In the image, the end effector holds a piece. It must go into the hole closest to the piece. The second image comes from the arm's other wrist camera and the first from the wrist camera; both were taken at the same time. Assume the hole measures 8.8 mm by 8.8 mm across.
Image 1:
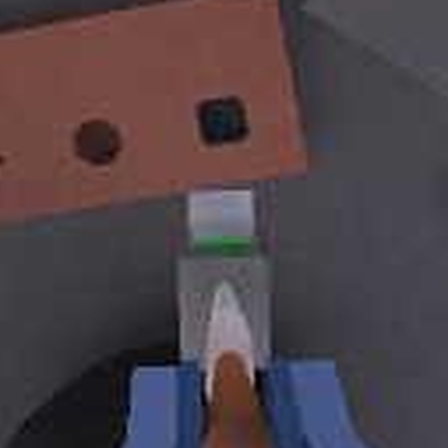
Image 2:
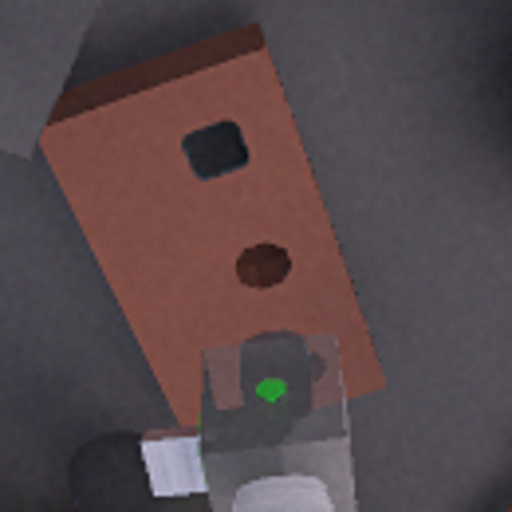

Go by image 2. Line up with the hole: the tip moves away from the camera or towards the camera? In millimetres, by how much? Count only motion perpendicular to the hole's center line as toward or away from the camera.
1.3 mm away

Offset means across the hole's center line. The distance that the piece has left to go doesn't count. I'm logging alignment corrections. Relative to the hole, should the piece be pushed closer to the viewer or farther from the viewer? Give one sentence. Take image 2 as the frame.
It should be pushed farther from the viewer.

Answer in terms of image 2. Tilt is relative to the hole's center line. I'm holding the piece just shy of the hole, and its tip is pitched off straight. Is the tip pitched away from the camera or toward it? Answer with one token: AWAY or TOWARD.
AWAY

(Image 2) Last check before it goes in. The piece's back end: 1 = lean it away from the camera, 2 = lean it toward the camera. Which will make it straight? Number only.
1

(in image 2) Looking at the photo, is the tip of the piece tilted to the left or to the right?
To the right.

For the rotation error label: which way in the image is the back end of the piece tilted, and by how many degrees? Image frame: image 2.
Left, 6°
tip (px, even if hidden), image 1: (218, 248)
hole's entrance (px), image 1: (222, 121)
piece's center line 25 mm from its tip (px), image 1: (224, 308)
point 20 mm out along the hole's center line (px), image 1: (218, 160)
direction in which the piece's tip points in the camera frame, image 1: [-0.01, -0.25, 0.97]
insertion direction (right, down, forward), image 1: [0.06, -0.37, 0.93]
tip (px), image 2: (275, 345)
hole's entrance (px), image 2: (216, 150)
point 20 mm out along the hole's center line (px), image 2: (231, 221)
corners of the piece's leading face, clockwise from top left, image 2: (254, 332), (291, 328), (296, 358), (259, 362)
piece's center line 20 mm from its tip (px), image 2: (278, 446)
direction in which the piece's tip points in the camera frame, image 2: [0.00, -0.66, 0.75]
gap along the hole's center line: 51.3 mm
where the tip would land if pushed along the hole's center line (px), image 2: (228, 140)
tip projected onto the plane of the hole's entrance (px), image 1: (229, 131)

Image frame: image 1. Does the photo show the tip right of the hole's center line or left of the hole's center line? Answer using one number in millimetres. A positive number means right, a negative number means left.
1.6

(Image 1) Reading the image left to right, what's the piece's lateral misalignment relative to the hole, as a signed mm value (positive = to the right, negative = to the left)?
+1.6 mm
